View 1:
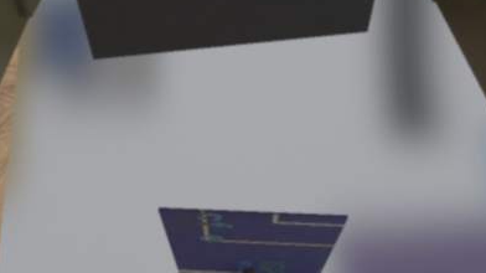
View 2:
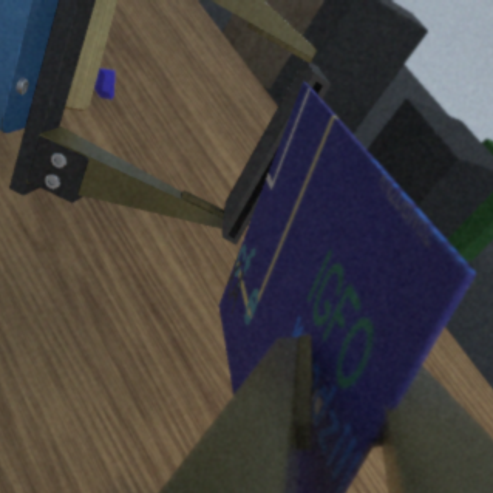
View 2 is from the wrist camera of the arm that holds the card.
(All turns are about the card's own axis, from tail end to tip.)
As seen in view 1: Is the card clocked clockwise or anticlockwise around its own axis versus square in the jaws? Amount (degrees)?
27 degrees anticlockwise
